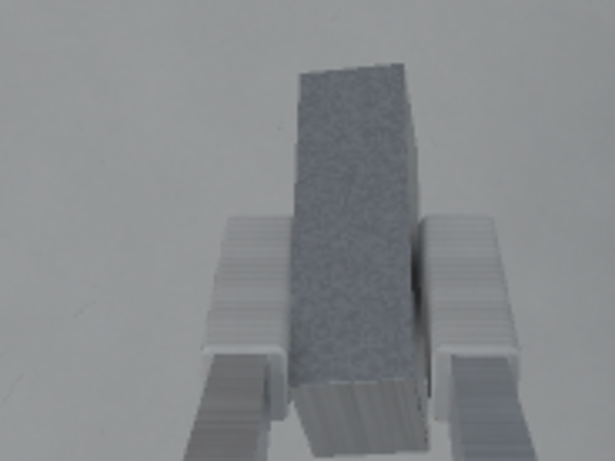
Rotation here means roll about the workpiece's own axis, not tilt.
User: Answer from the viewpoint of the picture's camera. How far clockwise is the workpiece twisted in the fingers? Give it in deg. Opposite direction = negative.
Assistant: -8
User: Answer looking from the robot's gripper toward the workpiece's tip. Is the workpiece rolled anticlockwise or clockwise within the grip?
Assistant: anticlockwise
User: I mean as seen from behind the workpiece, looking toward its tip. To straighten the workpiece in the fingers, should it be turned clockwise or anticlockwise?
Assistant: clockwise
